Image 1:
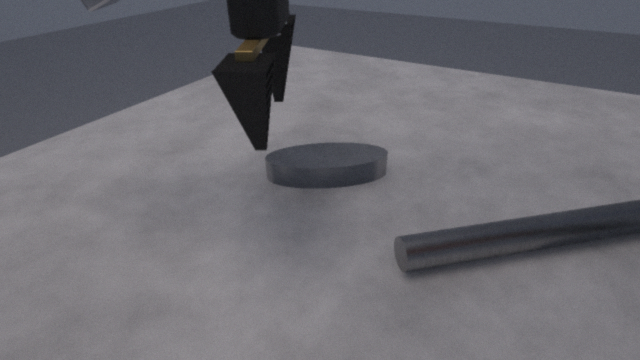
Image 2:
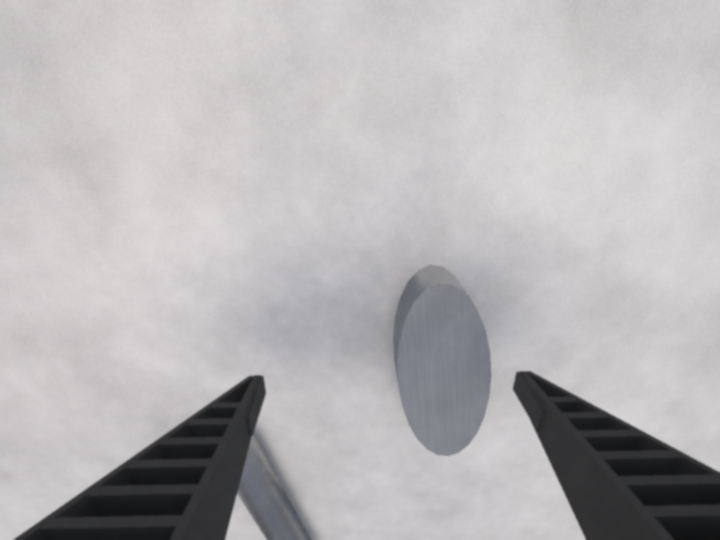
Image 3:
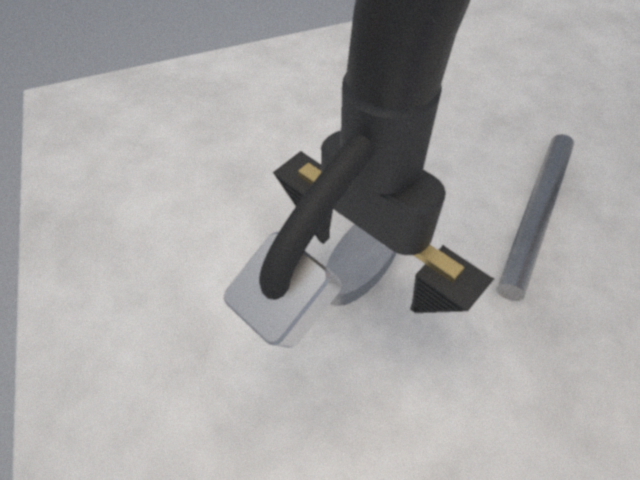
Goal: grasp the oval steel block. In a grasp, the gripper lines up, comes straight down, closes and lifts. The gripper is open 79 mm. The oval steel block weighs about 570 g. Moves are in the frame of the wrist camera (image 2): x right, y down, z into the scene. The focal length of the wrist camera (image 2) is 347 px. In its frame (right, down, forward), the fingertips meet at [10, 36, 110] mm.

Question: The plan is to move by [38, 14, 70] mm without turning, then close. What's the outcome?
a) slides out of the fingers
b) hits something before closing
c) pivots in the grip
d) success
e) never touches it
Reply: d

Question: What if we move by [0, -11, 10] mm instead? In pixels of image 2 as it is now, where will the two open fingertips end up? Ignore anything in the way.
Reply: [273, 343] and [501, 340]

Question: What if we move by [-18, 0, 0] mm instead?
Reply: [209, 384] and [458, 380]

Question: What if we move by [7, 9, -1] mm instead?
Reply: [286, 414] and [536, 410]
